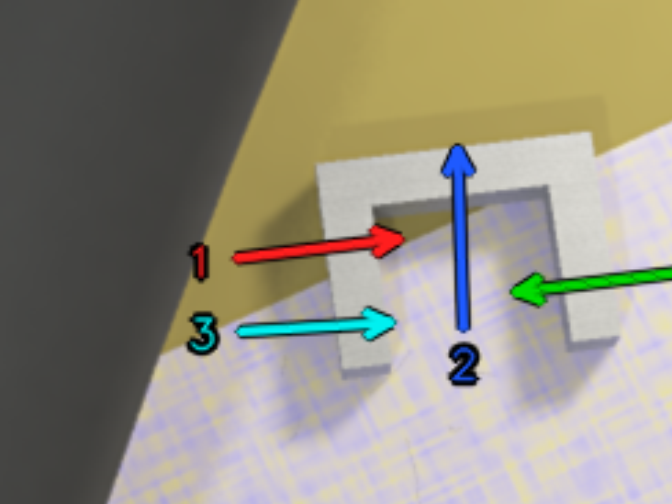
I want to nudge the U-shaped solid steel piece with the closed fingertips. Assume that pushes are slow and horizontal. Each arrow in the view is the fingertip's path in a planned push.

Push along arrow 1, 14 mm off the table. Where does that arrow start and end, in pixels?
From (237, 258) to (397, 239)

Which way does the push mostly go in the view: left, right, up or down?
right

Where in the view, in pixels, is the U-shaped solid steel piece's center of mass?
(462, 232)

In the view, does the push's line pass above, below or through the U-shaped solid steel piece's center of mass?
Through it

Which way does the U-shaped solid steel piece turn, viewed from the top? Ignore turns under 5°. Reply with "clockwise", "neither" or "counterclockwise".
neither
